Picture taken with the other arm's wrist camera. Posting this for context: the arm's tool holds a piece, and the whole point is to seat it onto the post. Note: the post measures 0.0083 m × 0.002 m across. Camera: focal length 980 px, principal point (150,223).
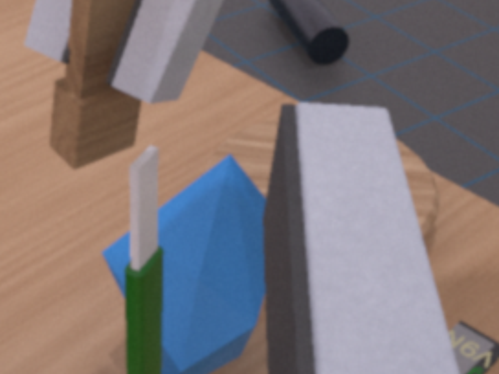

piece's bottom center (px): (92,146)
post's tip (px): (144,157)
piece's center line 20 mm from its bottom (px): (102,61)
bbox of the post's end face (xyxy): [128, 145, 158, 169]
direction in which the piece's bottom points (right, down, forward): [-0.13, 0.72, 0.69]
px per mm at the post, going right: 5.1
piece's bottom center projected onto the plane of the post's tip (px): (92,154)
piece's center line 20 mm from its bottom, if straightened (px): (88,56)
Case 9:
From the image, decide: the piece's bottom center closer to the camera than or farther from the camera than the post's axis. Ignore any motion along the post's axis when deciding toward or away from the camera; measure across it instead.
farther
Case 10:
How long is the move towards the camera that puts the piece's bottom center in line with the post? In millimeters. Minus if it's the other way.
1
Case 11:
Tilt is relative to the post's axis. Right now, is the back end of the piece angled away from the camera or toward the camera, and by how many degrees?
Toward the camera, 4 degrees
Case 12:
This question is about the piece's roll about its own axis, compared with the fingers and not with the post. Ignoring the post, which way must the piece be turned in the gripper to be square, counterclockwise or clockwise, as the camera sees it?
It must be turned counterclockwise in the gripper.
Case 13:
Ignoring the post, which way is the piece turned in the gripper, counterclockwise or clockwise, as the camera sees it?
It's turned clockwise in the gripper.
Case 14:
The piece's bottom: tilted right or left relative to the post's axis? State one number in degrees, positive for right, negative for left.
-7
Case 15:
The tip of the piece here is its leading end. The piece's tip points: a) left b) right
a
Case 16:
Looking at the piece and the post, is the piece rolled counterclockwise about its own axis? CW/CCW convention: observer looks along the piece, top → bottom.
no
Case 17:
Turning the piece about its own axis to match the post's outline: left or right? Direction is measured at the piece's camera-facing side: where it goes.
right
